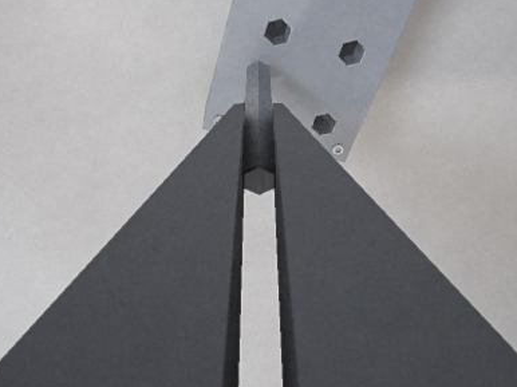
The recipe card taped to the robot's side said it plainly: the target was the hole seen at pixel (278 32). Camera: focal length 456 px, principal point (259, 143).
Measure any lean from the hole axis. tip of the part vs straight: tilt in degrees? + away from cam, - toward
-4°

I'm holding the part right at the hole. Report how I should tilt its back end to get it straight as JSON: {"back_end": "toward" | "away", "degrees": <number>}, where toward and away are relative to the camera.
{"back_end": "toward", "degrees": 4}

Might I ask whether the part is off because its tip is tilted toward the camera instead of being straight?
Yes

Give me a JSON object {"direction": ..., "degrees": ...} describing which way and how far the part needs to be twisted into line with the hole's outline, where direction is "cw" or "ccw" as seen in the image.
{"direction": "cw", "degrees": 17}

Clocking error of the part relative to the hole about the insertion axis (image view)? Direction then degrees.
CCW 17 deg

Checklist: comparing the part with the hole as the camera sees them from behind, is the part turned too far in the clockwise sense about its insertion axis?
No

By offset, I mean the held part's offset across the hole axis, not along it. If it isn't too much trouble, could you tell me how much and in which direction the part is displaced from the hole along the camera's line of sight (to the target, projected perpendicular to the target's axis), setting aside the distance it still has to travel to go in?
11.0 mm away from the camera

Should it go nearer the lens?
Yes

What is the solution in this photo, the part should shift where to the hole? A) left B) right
B

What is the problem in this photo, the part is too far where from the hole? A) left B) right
A

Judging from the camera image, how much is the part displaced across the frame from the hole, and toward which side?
10.3 mm toward the left

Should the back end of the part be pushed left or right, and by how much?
Right, 4°
